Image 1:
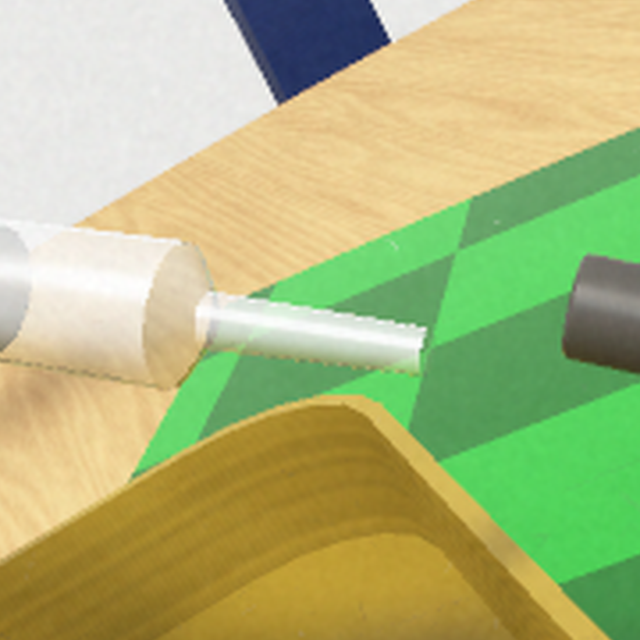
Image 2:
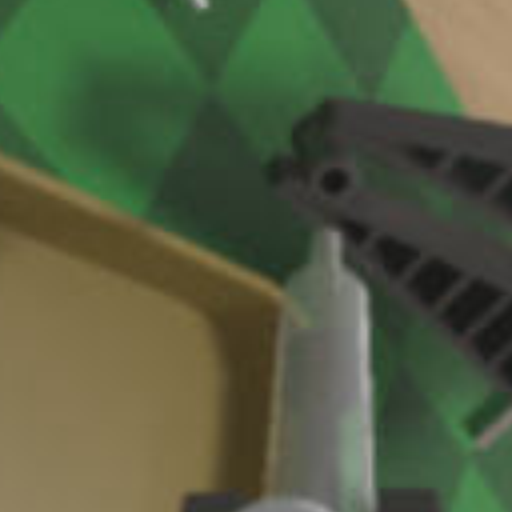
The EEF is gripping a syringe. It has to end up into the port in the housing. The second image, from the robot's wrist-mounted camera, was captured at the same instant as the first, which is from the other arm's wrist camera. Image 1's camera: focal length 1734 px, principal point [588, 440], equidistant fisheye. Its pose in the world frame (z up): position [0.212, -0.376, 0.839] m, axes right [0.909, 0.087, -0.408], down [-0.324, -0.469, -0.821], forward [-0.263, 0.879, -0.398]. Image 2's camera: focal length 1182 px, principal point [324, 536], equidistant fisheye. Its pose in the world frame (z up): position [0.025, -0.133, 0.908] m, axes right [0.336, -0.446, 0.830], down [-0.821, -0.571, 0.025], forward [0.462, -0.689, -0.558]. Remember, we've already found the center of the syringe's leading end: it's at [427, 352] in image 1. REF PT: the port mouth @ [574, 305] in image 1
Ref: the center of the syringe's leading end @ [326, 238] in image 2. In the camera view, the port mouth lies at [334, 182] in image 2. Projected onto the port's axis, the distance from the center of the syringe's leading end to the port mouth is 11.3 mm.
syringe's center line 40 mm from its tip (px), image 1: [28, 294]
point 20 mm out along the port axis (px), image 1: [351, 257]
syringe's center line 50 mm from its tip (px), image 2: [321, 387]
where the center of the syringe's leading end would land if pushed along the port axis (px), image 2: [319, 212]
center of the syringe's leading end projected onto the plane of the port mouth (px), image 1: [555, 380]

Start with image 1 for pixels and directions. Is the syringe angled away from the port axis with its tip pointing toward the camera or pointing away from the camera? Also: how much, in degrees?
toward, 6°

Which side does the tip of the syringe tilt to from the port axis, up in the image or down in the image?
up

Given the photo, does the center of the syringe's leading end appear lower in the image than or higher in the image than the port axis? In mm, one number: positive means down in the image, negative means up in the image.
7

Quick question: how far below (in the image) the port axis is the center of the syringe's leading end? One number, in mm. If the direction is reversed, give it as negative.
7
